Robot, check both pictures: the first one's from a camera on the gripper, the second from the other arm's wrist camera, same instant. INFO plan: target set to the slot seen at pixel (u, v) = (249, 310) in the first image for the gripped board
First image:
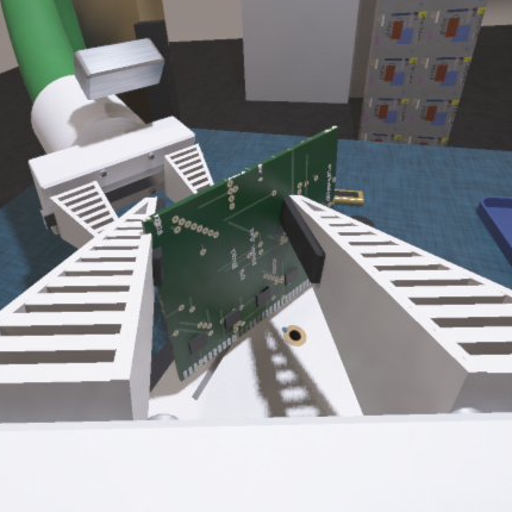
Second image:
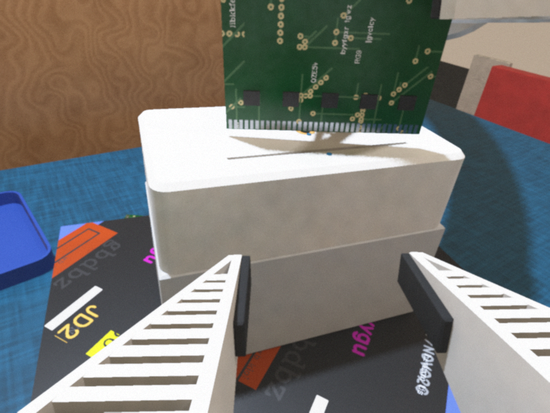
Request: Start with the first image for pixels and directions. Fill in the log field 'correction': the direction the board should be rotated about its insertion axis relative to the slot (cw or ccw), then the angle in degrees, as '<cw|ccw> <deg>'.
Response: ccw 18.9

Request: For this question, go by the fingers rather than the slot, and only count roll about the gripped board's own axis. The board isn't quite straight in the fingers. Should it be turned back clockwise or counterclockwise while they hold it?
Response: It should be turned back clockwise, 31.5 degrees.

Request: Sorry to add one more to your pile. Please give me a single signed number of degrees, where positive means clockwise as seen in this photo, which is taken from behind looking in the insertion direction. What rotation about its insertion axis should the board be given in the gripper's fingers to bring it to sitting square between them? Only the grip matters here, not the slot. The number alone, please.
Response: 31.5

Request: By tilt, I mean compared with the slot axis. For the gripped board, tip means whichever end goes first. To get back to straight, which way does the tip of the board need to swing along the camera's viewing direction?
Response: Away from the camera

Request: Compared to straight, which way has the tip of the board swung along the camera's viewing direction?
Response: Toward the camera

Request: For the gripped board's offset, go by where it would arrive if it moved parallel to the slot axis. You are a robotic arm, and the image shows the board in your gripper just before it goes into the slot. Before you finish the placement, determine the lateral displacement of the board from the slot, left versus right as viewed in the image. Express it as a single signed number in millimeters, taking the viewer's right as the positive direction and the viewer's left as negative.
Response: +5.1 mm

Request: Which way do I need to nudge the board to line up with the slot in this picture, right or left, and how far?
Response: Left, 5.1 mm

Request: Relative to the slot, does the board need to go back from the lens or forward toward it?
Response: Back from the lens, 5.4 mm.
